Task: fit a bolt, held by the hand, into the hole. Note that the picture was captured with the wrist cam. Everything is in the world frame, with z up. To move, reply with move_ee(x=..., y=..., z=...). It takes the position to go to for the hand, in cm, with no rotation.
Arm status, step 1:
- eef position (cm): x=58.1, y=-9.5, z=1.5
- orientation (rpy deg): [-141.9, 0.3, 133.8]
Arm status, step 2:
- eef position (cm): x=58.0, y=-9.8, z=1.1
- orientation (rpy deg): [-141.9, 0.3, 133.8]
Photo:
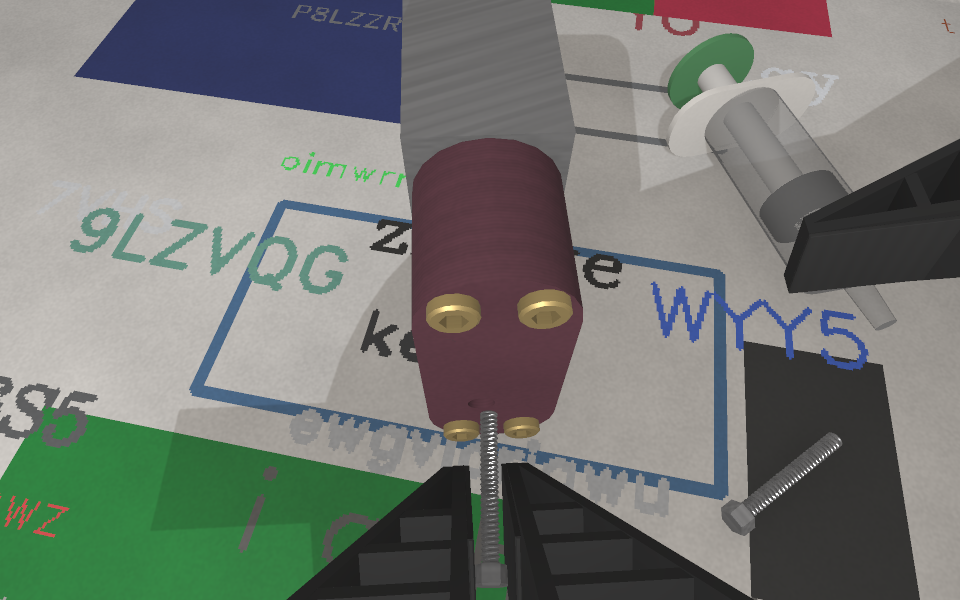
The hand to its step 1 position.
move_ee(x=58.1, y=-9.5, z=1.5)
